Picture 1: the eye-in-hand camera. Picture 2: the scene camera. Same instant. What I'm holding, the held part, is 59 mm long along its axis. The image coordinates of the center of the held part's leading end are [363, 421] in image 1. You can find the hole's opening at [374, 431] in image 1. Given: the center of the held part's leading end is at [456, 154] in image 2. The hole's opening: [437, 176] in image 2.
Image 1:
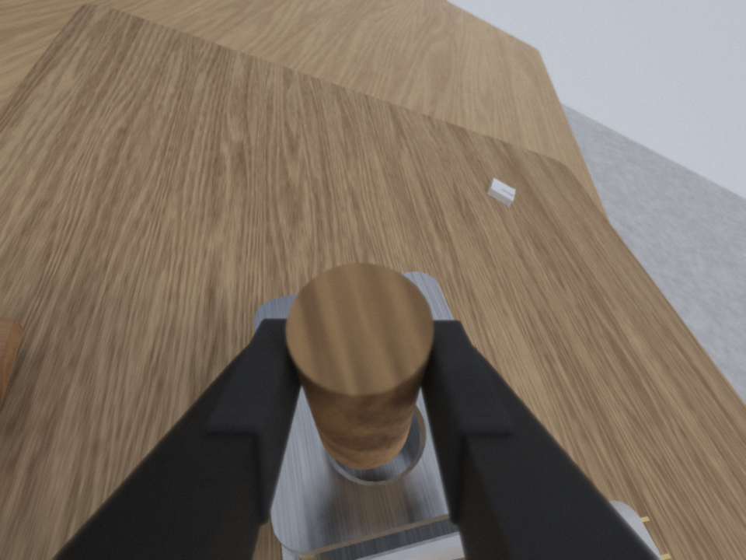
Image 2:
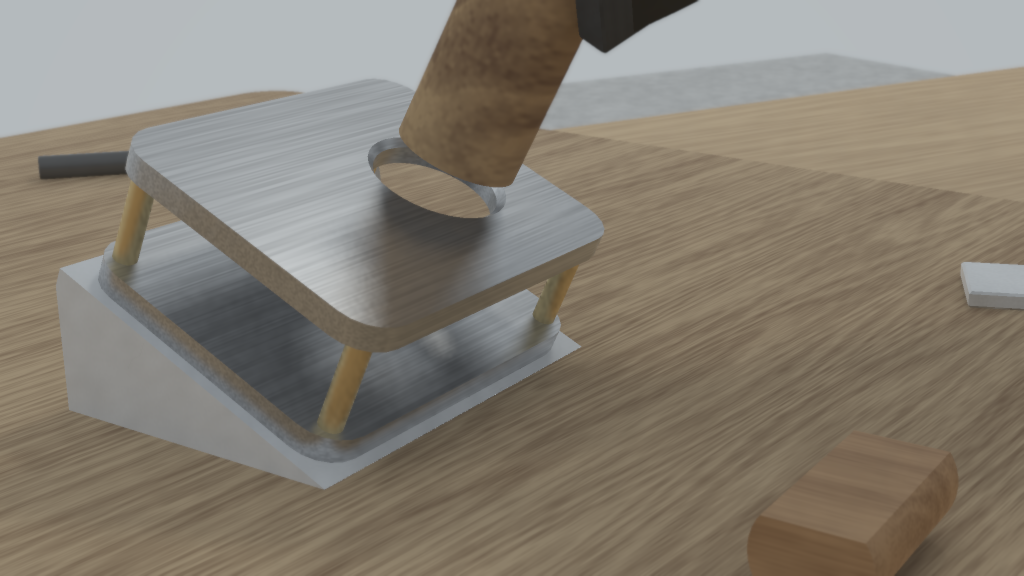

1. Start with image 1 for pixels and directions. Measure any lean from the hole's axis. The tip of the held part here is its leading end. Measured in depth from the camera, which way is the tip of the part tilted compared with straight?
Away from the camera
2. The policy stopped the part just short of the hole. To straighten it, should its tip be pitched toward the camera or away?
Its tip should be pitched toward the camera.
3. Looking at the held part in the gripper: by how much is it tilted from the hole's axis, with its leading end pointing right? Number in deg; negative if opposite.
-1
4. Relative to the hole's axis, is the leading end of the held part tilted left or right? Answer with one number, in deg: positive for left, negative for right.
1
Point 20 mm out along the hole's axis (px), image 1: [372, 400]
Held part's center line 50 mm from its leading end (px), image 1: [360, 345]
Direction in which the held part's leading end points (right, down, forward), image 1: [-0.01, 0.54, 0.84]
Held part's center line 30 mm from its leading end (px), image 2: [518, 21]
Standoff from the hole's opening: 7 mm
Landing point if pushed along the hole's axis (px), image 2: [445, 184]
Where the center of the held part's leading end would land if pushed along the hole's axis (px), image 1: [364, 431]
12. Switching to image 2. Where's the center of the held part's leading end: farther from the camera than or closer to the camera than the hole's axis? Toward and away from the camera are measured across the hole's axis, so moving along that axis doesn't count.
Closer
